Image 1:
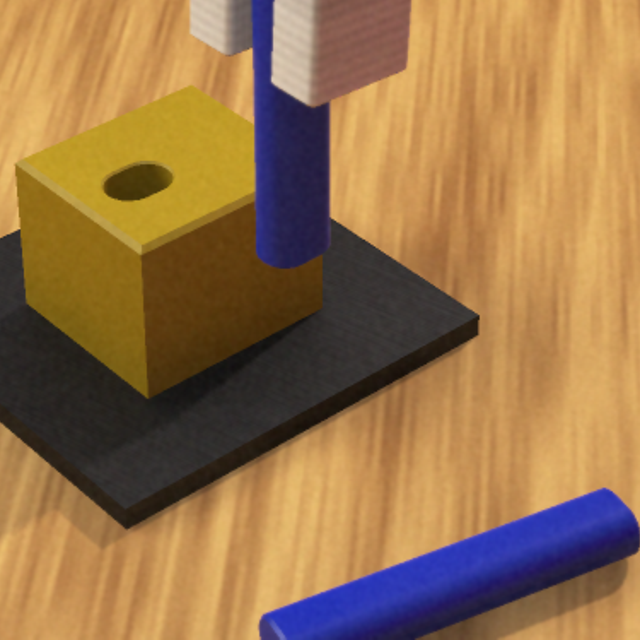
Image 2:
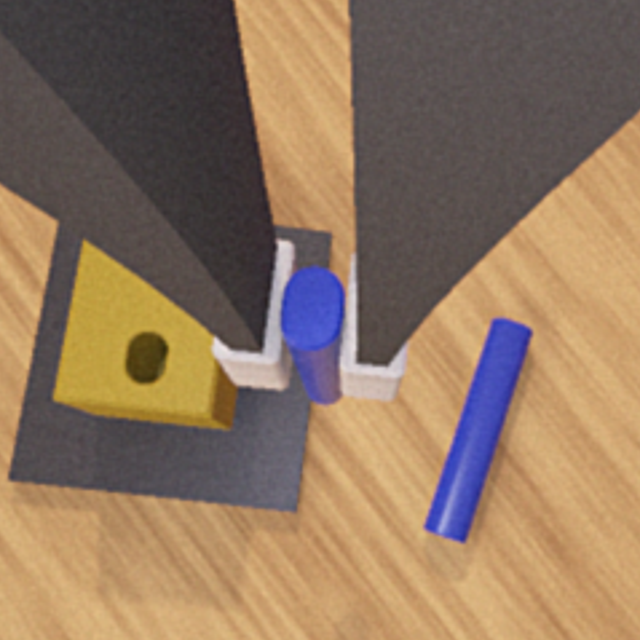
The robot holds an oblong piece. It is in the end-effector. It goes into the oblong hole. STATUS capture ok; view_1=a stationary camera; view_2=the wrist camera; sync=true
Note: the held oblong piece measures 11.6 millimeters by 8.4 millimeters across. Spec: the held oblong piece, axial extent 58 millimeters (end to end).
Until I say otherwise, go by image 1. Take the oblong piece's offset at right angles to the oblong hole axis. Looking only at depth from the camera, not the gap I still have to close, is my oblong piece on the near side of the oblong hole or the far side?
It's on the near side.
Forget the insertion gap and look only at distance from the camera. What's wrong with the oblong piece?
Too close to the camera.
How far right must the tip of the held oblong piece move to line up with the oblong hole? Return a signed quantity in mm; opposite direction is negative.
-23
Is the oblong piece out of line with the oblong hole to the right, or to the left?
right
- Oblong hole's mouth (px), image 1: (138, 180)
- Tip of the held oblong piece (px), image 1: (293, 249)
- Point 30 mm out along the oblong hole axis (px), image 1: (129, 16)
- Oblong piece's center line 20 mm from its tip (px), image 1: (292, 135)
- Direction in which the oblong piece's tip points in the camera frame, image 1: [0.01, 0.83, 0.56]
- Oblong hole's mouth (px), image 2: (146, 357)
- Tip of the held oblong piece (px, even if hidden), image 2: (327, 378)
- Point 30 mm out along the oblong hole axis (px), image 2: (101, 325)
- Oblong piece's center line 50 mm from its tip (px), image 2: (315, 321)
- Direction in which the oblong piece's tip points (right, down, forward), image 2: [-0.07, 0.17, 0.98]
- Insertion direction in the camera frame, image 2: [-0.07, 0.17, 0.98]
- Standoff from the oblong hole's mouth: 8 mm
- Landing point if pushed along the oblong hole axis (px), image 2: (328, 384)
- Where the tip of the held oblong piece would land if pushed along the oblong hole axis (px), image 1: (293, 295)
